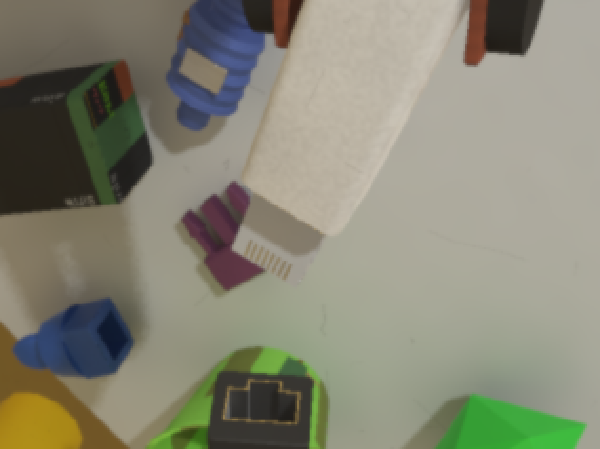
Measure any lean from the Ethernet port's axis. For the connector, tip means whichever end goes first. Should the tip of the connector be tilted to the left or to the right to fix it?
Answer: The tip should be tilted to the right.

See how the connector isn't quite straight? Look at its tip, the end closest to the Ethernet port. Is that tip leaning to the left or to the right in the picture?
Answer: Left

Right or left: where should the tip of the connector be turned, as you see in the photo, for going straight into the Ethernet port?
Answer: right

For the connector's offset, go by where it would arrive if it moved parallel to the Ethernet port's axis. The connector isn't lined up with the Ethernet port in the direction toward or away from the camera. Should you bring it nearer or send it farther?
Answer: Nearer

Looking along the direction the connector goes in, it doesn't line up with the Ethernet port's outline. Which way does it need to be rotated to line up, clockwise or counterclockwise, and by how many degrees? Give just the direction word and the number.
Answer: counterclockwise 19

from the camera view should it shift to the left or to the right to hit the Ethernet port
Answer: to the left

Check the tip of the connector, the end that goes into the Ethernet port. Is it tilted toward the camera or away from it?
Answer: Away from it

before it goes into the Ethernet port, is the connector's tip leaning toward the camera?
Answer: no

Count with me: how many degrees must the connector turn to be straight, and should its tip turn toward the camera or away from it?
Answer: 10 degrees, toward the camera.
